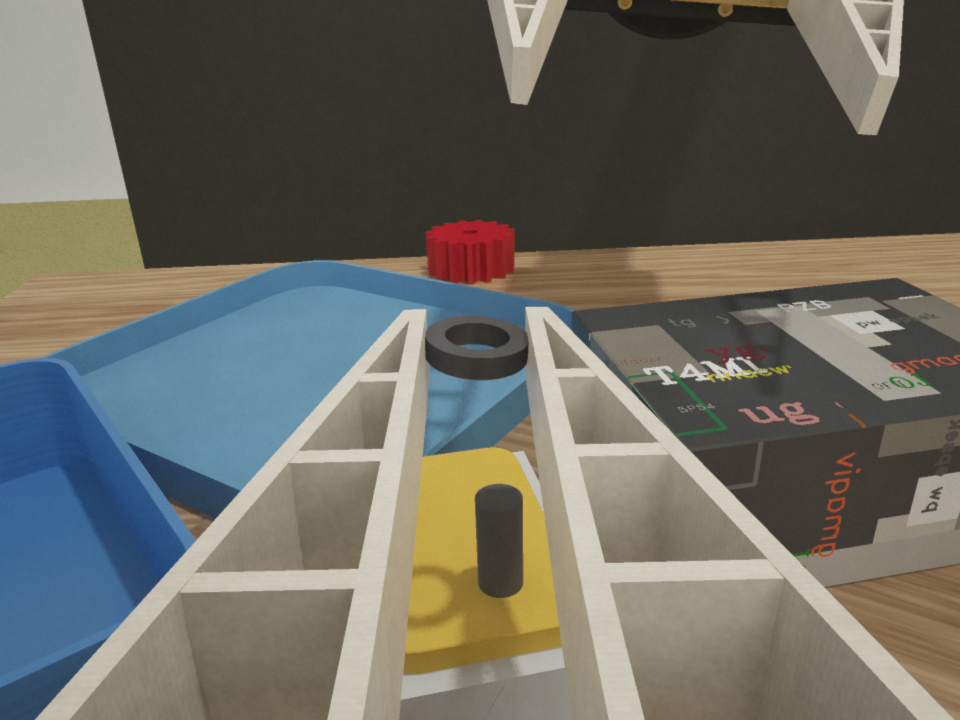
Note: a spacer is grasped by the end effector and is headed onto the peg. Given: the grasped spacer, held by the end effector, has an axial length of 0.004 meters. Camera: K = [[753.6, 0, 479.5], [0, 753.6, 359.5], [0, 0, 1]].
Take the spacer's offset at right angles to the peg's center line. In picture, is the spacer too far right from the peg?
No
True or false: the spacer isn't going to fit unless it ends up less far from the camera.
False
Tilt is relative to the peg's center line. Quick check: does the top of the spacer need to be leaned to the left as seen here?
Yes.
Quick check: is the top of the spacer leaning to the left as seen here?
No.
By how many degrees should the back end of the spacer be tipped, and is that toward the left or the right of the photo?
5°, toward the left.
